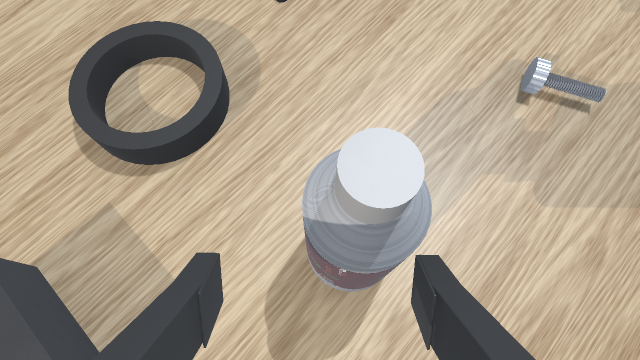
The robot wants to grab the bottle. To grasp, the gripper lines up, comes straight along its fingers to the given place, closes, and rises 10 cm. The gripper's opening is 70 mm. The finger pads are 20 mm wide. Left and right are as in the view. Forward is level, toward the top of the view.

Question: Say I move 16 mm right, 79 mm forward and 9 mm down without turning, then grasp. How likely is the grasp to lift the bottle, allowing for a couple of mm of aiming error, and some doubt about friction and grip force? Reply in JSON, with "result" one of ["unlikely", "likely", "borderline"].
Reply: {"result": "likely"}
